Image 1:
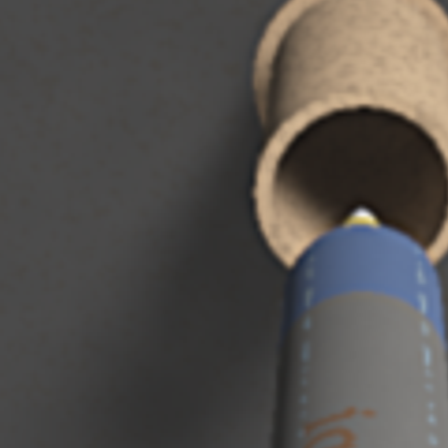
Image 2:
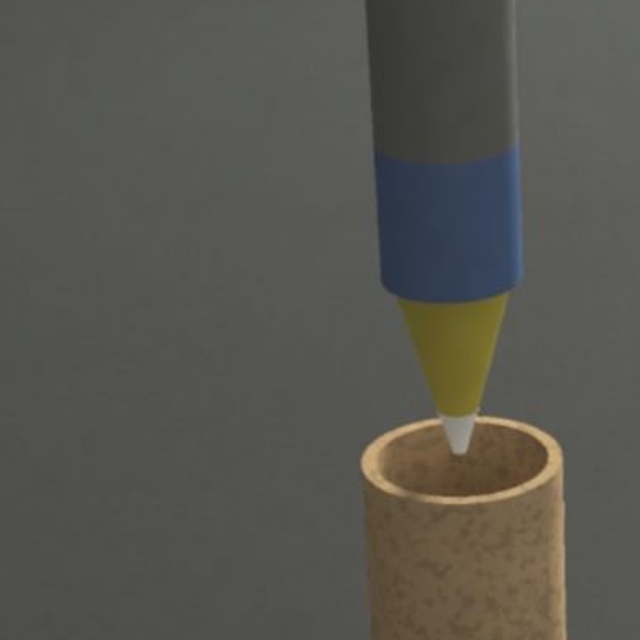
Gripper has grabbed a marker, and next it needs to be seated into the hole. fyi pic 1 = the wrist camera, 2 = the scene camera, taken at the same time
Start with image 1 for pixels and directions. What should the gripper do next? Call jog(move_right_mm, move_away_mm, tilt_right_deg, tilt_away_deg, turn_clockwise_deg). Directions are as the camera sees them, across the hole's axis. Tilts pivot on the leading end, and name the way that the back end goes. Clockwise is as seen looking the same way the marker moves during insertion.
jog(0.1, -1.9, 0, 0, 0)
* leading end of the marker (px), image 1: (360, 218)
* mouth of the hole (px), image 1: (361, 195)
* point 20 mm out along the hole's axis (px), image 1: (362, 268)
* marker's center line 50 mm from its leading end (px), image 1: (362, 438)
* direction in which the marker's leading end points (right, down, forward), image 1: [0.05, -0.58, 0.81]
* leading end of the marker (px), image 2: (459, 451)
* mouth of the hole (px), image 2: (461, 458)
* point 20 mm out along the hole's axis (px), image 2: (455, 297)
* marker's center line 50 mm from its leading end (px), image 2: (440, 24)
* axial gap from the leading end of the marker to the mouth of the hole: 2 mm
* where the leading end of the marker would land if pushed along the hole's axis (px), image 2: (460, 465)
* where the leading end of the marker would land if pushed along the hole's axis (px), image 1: (360, 211)
